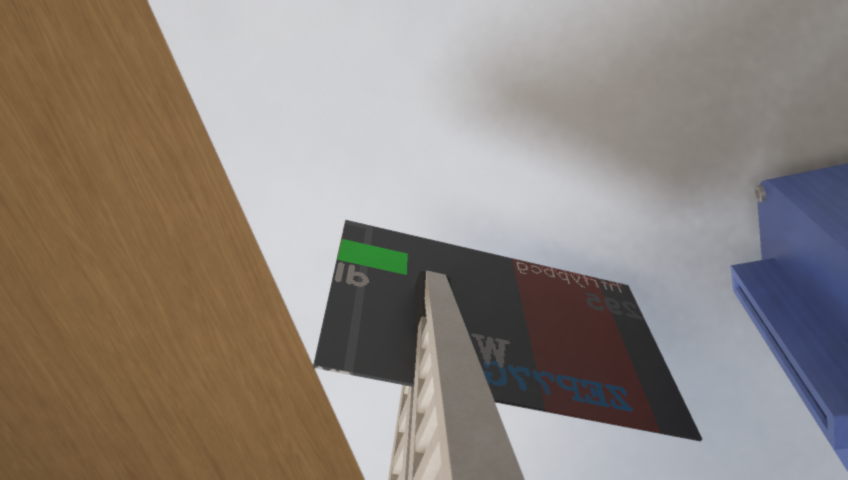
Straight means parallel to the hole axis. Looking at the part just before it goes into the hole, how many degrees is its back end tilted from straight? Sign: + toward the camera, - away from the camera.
+30°
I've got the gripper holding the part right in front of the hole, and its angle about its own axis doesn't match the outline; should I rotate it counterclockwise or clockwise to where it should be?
Rotate it 9° counterclockwise.
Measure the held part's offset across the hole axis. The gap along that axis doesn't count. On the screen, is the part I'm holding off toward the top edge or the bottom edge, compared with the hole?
top
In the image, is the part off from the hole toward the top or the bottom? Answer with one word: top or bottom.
top
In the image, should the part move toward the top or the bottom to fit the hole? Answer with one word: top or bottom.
bottom
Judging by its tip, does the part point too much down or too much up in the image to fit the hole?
down
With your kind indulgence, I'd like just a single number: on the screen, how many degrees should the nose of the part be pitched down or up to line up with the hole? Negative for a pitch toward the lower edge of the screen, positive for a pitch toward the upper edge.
+18°
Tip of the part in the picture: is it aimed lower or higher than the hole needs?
lower
